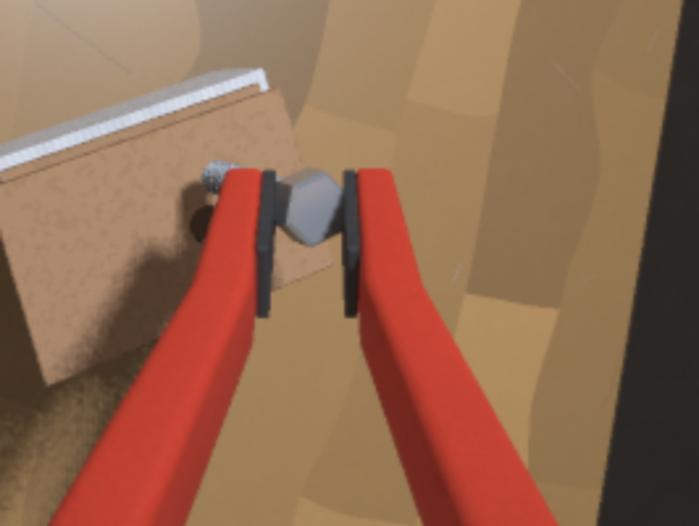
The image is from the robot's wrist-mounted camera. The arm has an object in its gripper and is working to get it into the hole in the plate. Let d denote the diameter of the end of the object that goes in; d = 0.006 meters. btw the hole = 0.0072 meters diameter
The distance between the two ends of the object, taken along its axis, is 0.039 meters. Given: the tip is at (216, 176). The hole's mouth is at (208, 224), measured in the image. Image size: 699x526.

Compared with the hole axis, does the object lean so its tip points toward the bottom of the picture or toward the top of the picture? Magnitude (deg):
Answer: 0 degrees
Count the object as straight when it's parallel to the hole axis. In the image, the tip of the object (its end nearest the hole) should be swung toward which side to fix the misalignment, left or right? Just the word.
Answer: right
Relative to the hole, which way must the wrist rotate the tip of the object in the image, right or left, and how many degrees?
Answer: Right, 14 degrees
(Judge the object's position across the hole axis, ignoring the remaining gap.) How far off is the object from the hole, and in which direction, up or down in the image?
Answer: 10.3 mm up
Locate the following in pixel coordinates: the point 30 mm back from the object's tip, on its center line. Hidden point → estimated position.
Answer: (291, 200)
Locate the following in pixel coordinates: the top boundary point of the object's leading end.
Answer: (216, 160)
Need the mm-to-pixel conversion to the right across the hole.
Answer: 5.3
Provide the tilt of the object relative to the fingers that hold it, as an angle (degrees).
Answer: 38 degrees
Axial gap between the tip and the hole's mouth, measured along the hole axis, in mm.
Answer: Hard to tell when looking along the axis: about 5 to 24 mm. A look from the side would help.
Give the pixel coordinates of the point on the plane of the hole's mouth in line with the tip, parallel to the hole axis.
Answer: (208, 168)
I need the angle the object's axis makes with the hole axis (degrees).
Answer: 14 degrees
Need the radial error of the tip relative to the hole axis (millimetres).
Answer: 10.3 mm
